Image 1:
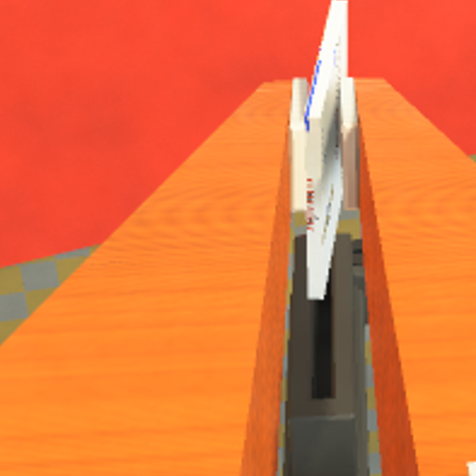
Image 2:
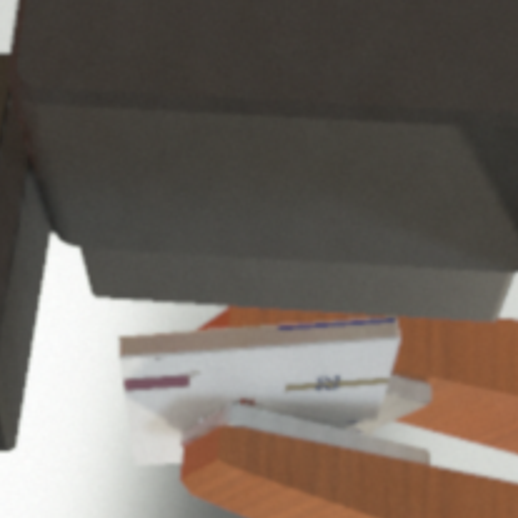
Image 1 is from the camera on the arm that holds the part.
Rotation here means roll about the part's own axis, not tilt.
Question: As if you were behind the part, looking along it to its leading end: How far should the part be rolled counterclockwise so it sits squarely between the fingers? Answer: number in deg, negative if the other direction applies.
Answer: +9

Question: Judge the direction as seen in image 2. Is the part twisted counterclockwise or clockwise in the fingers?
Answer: counterclockwise

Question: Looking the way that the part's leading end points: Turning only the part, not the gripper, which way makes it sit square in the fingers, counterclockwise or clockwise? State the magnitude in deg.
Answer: counterclockwise, 9 degrees
